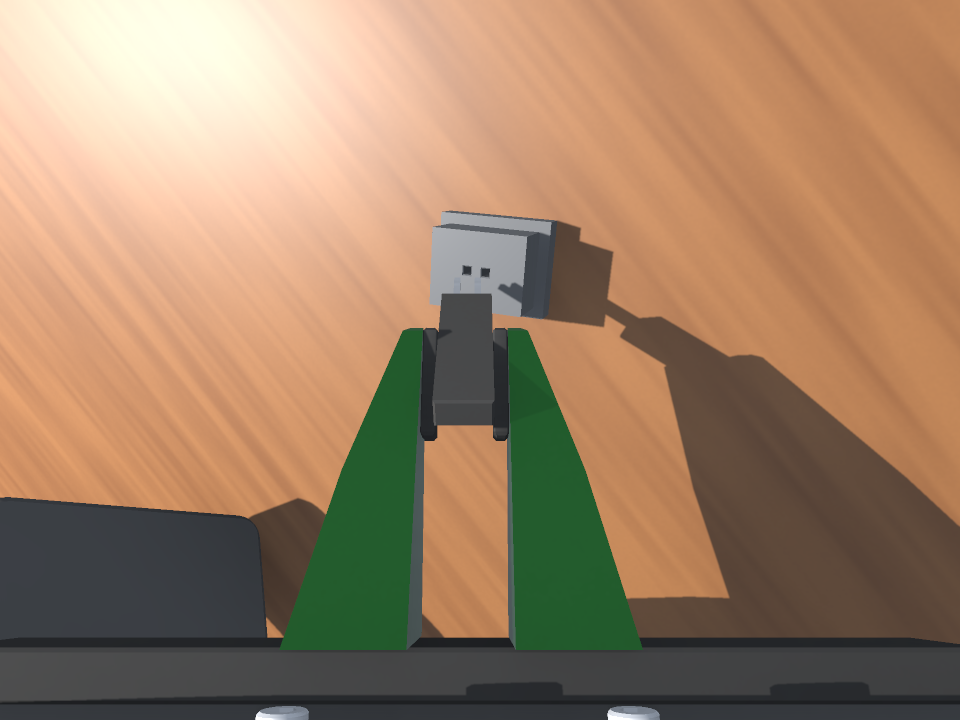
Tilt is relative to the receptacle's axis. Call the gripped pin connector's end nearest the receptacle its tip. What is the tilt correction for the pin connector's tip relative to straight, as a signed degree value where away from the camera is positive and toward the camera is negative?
-9°
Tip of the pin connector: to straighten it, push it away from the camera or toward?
Toward
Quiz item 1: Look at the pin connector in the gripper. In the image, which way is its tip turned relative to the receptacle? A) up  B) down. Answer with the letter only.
A
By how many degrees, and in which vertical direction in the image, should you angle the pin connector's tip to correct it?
27° down
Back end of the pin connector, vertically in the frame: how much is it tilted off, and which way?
27°, down
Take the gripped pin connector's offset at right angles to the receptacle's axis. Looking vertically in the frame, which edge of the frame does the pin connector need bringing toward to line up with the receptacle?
The top edge
